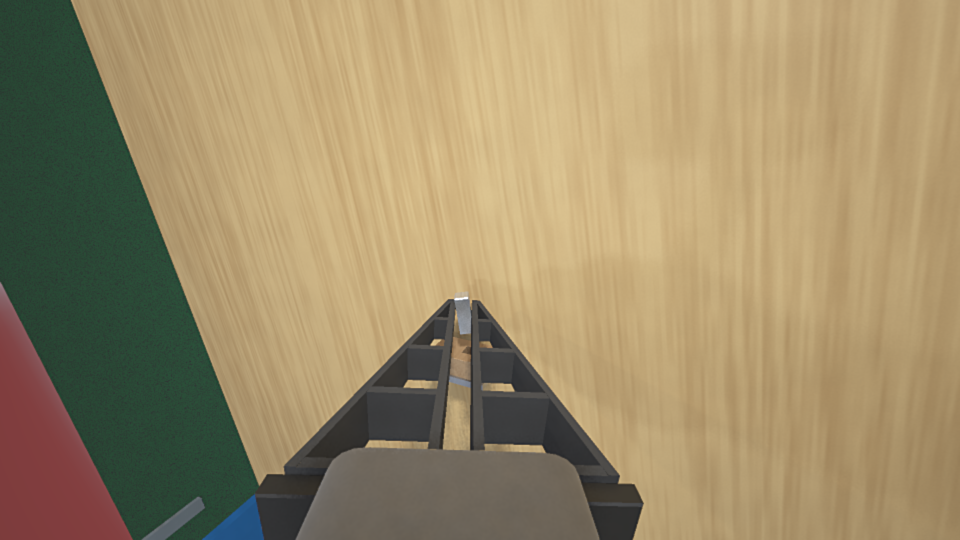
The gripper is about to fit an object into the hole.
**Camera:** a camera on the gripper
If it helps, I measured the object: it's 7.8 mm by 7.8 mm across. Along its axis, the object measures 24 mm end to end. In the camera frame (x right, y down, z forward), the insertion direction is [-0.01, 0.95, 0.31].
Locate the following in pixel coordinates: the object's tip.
[467, 330]
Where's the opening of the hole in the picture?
[470, 350]
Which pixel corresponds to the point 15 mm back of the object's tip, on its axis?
[463, 308]
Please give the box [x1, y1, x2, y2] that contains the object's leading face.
[461, 326, 472, 334]
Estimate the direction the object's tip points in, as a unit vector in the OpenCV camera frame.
[0.12, 0.89, 0.43]
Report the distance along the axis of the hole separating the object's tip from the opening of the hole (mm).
17.9
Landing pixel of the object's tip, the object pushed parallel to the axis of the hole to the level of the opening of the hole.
[467, 357]
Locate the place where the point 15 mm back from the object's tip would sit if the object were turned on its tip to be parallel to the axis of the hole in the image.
[467, 307]
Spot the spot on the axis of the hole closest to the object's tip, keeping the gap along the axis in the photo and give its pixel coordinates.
[470, 324]
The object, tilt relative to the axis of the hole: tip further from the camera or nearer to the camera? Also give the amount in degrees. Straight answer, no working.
7.3 deg further
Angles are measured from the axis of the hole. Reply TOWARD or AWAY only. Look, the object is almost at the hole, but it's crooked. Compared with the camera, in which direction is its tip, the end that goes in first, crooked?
AWAY
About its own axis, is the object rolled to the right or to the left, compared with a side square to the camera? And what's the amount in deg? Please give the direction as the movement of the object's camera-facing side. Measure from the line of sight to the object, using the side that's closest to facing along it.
Can't tell exactly from this view: probably between 32.0 deg left and 4.0 deg right. I'd look again from closer, or from another side.
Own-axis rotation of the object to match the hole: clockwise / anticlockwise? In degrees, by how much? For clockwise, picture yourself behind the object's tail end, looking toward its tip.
Hard to tell from this view: probably between 38.0 deg clockwise and 3.0 deg clockwise. I'd look again from closer, or from another side.
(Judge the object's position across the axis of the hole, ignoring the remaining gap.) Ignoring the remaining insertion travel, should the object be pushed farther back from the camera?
Yes.
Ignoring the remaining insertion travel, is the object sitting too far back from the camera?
No.
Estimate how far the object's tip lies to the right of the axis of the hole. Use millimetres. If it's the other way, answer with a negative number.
-1.9
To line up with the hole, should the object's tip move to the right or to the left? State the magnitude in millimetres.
1.9 mm right
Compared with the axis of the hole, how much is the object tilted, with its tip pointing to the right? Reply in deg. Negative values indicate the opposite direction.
7.5
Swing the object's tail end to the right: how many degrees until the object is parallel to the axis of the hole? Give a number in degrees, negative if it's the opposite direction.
7.5
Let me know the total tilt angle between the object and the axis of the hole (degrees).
10.4
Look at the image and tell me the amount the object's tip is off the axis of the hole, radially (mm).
7.5
